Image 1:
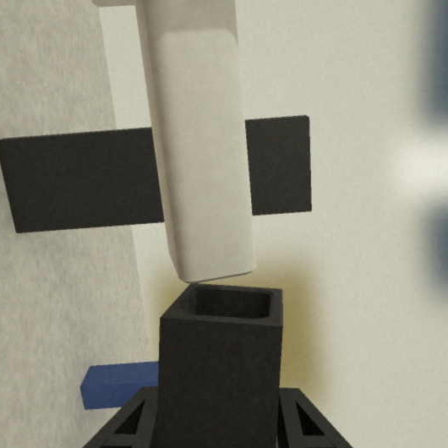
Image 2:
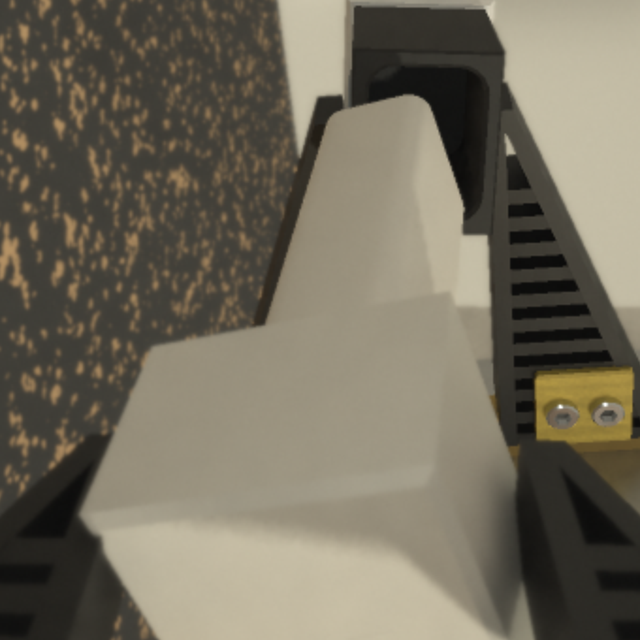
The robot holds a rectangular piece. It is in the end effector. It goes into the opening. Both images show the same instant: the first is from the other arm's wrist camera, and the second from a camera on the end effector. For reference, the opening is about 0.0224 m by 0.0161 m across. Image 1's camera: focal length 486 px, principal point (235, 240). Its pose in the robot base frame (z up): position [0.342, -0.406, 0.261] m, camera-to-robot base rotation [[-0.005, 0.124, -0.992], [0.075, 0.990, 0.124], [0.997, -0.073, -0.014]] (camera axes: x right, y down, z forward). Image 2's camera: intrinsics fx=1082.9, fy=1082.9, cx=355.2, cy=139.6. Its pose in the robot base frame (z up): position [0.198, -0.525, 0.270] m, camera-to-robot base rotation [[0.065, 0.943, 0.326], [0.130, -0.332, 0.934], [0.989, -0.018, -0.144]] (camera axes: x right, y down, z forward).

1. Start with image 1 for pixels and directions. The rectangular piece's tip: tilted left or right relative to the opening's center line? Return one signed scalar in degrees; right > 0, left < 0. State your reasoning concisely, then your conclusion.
Tip at (210, 261)
30 mm back along its center line: (192, 101)
If it were straight, that would be at (216, 103)
The difference has a component of 22.4 px left
At about 5.53 px/mm, that's 22.4 / 5.53 = 4.1 mm
Its rear end leans asin(4.1 / 30) = 8° that way, so its tip points right
Final answer: +8
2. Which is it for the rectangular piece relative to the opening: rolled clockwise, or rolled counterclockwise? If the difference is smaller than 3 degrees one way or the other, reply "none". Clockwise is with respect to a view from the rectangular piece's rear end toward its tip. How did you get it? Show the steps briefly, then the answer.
Across its tip, its midline runs from (177, 267) to (241, 256)
Matched to the opening, that would run from (177, 263) to (242, 260)
So it's rolled about 19° counterclockwise
Final answer: counterclockwise
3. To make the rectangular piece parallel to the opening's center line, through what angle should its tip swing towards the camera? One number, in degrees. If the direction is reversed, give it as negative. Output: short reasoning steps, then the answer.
If it were straight, the rectangular piece would be seen about 80° from end-on
It's seen about 70° from end-on
Its rear end leans 80 - 70 = 10° closer to the camera, so its tip points farther from the camera
Final answer: +10
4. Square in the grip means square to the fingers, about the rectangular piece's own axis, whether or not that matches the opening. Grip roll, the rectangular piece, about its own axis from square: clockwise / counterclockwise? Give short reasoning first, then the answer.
Across its tip, its midline runs from (177, 267) to (241, 256)
Square in the fingers, that would run from (177, 263) to (242, 260)
So it's rolled about 20° counterclockwise
Final answer: counterclockwise
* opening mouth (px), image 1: (229, 300)
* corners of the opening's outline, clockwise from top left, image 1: (198, 285), (271, 290), (268, 318), (177, 312)
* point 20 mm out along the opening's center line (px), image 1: (234, 198)
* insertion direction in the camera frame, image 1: [-0.04, 0.99, 0.12]
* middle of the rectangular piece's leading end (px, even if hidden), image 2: (396, 165)
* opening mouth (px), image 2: (424, 145)
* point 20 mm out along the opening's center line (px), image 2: (432, 199)
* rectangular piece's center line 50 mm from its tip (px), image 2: (345, 444)
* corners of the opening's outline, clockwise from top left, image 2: (369, 66), (487, 69), (476, 220), (364, 217)
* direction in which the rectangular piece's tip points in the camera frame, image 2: [0.13, -0.50, 0.85]
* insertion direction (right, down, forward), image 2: [0.01, -0.33, 0.94]
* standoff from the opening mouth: 7.5 mm
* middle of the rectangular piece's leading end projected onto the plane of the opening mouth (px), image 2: (395, 147)
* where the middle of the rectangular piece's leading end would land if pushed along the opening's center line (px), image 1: (208, 299)
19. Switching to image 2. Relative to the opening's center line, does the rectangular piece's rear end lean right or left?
left
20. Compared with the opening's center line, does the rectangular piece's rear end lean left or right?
left
